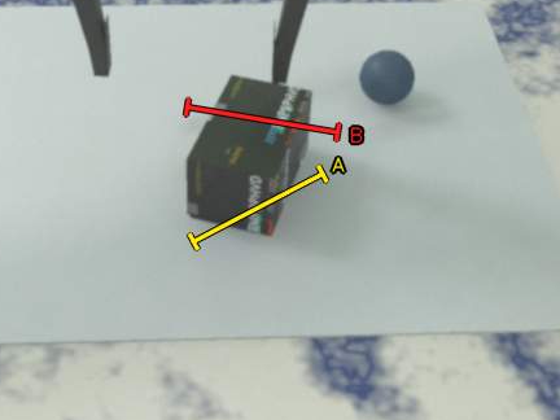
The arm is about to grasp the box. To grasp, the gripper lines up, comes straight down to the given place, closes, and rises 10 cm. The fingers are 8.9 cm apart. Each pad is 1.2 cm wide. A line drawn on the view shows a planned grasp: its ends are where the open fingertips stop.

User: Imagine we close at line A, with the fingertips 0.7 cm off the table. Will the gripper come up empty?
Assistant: Yes.
